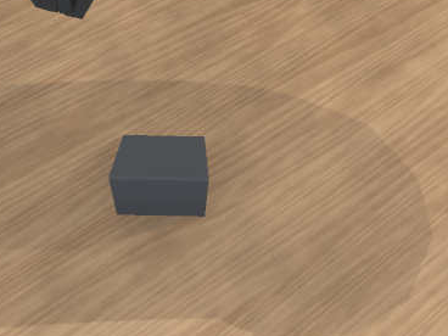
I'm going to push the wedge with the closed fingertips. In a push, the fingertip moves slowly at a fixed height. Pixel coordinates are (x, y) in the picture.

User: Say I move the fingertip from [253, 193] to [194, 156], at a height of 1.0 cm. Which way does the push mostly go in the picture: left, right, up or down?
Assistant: left

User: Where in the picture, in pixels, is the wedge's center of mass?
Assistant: [161, 174]

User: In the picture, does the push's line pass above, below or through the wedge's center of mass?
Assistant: Above it

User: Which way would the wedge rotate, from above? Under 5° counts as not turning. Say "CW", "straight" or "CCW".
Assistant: CCW
